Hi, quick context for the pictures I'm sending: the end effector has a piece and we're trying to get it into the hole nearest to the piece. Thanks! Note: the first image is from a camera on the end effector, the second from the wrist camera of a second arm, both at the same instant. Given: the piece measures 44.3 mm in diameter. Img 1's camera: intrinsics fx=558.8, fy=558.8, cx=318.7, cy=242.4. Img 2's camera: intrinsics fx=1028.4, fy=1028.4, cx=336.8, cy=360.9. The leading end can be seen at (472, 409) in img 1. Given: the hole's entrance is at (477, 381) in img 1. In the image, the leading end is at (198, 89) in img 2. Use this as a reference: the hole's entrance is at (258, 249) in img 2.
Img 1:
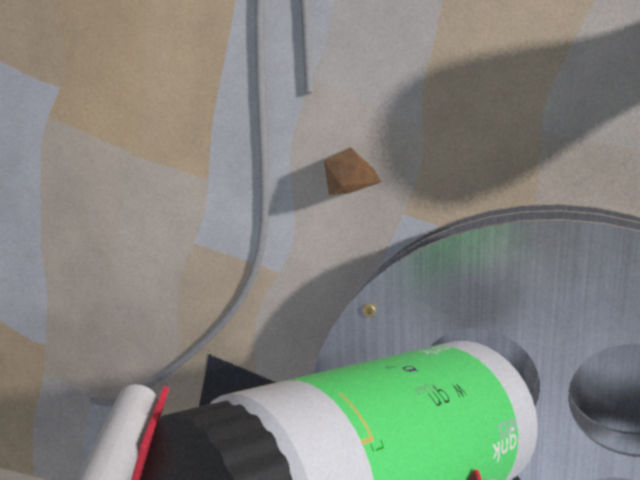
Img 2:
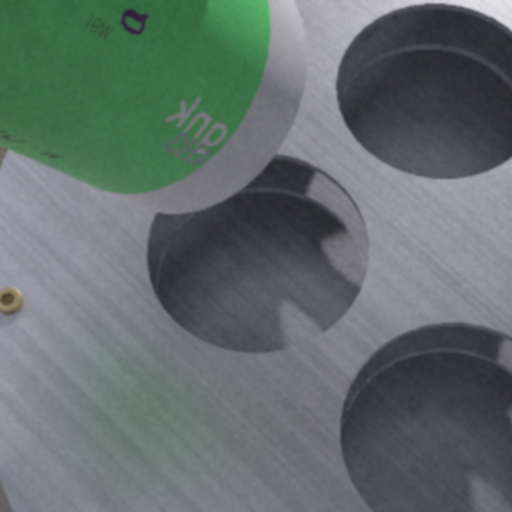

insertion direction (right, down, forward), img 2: [-0.02, 0.35, 0.94]
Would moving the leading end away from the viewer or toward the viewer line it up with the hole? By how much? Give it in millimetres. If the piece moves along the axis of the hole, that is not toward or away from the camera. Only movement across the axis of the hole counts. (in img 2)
toward, 11 mm
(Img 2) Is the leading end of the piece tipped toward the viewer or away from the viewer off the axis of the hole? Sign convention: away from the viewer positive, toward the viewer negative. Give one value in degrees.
6
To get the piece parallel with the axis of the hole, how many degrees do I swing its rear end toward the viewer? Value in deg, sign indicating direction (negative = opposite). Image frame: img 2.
-6
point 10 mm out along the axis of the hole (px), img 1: (475, 395)
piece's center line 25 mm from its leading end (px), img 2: (101, 26)
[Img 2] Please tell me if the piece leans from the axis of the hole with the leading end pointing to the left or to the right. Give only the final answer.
right
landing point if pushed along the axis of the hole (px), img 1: (481, 353)
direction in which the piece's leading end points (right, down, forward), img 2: [0.45, 0.14, 0.88]
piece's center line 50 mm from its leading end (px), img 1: (368, 452)
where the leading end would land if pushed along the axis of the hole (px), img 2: (219, 207)
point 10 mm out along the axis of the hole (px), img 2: (255, 225)
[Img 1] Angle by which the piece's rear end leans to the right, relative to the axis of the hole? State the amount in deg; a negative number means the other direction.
-28
